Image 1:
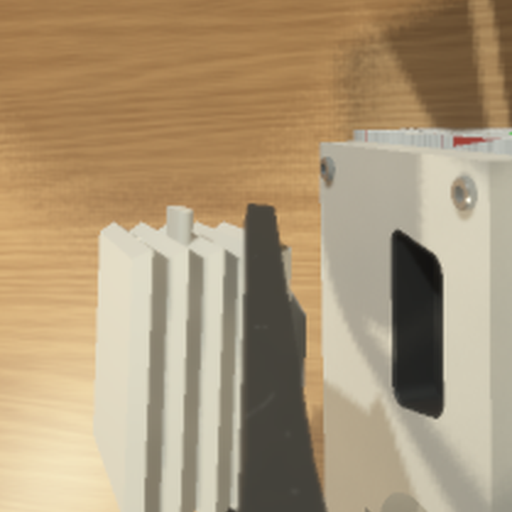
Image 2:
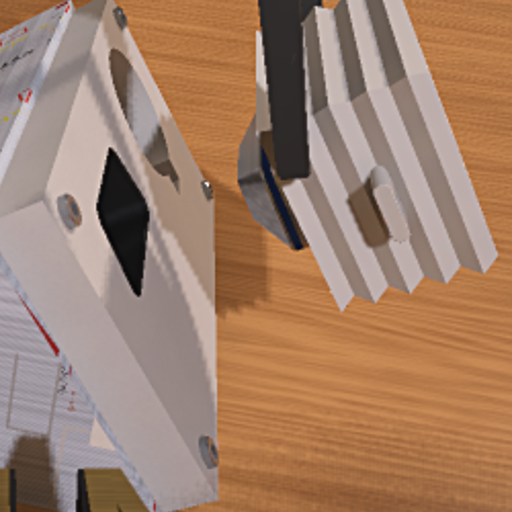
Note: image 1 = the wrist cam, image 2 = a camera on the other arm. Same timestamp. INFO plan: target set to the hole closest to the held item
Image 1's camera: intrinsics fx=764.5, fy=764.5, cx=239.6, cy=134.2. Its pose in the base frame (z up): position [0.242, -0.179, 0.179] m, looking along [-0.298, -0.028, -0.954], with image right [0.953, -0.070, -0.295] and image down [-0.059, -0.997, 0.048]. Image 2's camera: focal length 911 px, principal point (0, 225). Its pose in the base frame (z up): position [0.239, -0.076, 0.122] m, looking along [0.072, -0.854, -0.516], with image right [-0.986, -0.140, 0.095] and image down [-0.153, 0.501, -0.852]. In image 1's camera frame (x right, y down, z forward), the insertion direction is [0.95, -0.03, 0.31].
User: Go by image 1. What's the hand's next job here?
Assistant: Swing the held item's rear end 4° down in the image, pivoting on its leading end. Move the held item 0.8 mm up in the image and 3.9 mm towards the camera. Then push it straight in.
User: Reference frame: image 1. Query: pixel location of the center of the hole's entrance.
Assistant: (416, 326)
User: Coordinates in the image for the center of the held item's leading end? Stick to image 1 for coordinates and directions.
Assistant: (297, 346)
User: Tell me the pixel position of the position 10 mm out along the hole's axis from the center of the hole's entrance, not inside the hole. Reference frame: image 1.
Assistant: (365, 333)
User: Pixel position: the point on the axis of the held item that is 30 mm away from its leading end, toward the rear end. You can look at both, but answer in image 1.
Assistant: (125, 356)
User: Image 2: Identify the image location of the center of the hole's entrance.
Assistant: (124, 214)
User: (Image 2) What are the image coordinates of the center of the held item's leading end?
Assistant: (246, 180)
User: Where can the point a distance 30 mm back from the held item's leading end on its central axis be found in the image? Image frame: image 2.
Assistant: (427, 117)
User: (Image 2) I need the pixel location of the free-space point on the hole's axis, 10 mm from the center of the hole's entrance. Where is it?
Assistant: (176, 194)
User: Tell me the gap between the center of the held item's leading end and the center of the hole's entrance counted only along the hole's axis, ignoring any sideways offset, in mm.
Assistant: 21.6 mm
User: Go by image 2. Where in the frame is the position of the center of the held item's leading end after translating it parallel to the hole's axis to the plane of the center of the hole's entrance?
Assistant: (133, 224)
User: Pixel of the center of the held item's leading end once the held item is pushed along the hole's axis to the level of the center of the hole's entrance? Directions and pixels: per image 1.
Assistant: (406, 332)
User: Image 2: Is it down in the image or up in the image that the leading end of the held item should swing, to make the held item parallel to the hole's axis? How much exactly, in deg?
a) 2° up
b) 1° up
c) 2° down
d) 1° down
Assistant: c
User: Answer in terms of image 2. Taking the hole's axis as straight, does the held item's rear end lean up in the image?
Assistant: No
